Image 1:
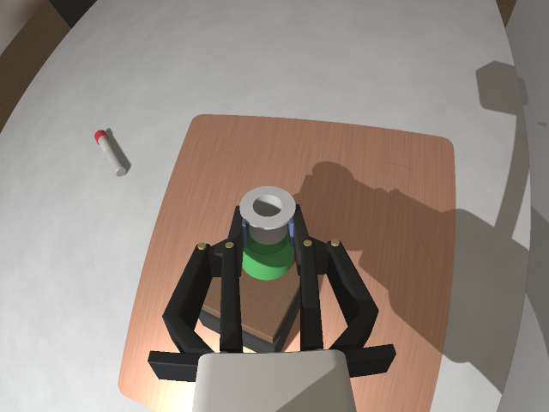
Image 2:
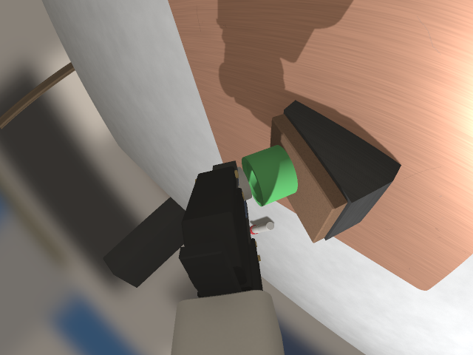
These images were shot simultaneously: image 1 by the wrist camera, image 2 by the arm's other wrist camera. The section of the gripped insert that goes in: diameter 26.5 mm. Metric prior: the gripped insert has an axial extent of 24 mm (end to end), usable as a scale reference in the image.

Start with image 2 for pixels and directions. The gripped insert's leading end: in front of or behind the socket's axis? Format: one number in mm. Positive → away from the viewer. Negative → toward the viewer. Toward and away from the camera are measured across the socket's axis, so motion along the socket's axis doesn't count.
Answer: -0.9
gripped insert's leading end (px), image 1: x=268, y=229
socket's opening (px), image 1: x=265, y=234
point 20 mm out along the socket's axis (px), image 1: x=265, y=215
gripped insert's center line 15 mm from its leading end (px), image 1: x=267, y=215
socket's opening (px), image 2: x=252, y=182
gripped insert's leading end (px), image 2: x=244, y=182
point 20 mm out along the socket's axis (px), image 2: x=228, y=191
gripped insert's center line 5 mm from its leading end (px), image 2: x=239, y=184
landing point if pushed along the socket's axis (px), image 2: x=251, y=180
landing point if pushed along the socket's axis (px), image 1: x=268, y=234

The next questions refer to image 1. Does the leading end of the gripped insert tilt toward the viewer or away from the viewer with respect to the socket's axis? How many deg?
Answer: 0 degrees
